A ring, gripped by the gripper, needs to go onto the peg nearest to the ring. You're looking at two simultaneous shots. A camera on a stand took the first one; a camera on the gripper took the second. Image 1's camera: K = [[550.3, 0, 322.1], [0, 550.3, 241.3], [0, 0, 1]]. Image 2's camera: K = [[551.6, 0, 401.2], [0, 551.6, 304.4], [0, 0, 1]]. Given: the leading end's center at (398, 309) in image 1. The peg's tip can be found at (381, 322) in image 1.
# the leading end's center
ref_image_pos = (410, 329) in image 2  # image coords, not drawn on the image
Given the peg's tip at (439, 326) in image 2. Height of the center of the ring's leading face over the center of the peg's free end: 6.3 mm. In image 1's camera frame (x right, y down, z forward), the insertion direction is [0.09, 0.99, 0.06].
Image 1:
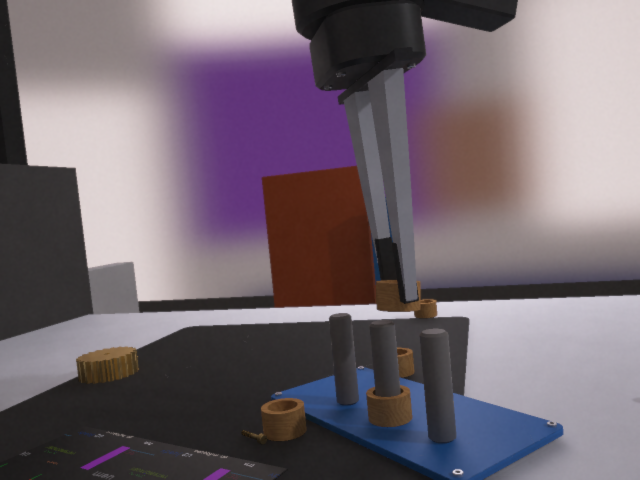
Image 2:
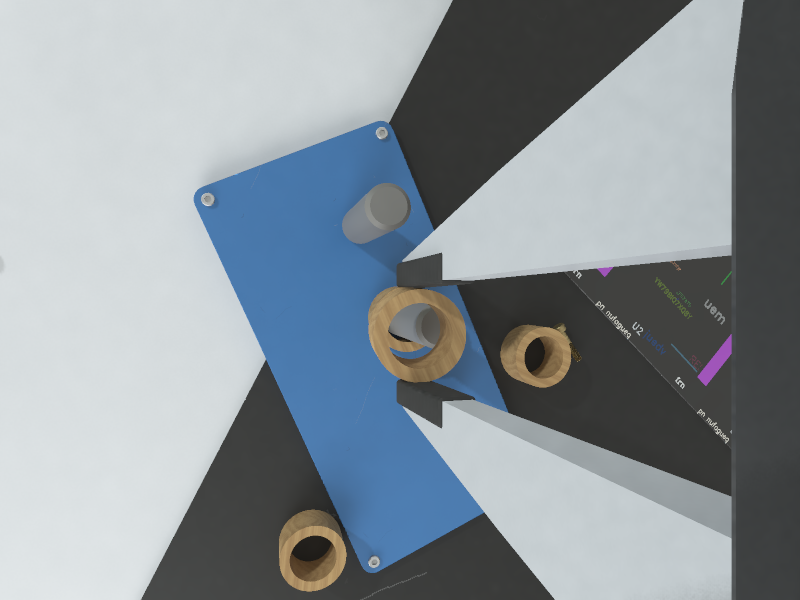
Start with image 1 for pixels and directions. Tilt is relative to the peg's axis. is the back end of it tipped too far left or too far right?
right

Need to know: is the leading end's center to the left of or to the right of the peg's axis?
right

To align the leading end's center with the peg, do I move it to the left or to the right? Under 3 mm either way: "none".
left

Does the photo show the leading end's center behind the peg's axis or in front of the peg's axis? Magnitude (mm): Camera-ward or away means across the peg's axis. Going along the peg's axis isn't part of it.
3.5 mm behind

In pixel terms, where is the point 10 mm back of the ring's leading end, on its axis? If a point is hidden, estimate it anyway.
(398, 292)

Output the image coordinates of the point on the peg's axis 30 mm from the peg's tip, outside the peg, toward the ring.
(377, 272)

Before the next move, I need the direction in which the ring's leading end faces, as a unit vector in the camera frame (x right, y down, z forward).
[0.01, 1.00, 0.00]

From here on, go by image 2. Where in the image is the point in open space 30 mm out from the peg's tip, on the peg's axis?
(472, 334)

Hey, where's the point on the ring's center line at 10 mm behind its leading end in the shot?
(416, 333)

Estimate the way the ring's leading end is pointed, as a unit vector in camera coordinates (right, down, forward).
[-0.14, -0.07, 0.99]

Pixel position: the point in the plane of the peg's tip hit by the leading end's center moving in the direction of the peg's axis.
(406, 327)

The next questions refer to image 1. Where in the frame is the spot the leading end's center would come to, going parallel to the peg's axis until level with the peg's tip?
(399, 319)

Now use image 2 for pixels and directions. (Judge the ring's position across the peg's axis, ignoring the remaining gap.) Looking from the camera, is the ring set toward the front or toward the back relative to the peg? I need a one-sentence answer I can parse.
It is set toward the front.

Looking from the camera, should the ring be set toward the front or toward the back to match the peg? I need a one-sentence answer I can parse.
It should be set toward the back.
